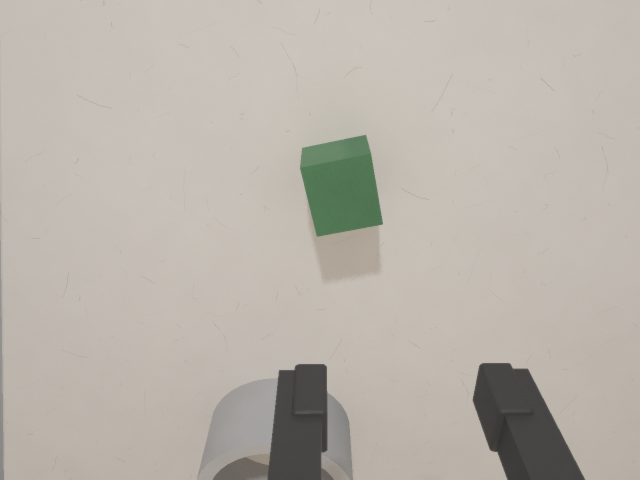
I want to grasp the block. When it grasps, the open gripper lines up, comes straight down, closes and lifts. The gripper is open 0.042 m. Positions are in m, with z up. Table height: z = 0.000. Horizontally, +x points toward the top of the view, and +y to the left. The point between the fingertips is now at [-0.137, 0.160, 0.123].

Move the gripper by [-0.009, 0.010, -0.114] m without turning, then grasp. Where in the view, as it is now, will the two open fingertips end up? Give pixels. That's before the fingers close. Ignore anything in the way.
[303, 226] and [388, 225]

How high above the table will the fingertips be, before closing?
0.010 m

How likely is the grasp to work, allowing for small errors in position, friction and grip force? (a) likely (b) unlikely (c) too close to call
b

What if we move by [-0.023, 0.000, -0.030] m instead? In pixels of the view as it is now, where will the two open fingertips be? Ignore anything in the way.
[325, 367] and [442, 366]

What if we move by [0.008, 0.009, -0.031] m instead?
[299, 295] and [426, 295]

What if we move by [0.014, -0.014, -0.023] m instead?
[370, 295] and [505, 294]

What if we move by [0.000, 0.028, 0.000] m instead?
[227, 383] and [375, 382]

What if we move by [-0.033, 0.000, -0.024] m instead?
[325, 401] and [442, 401]

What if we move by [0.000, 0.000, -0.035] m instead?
[326, 308] and [447, 307]

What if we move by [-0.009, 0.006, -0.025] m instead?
[309, 348] and [433, 347]
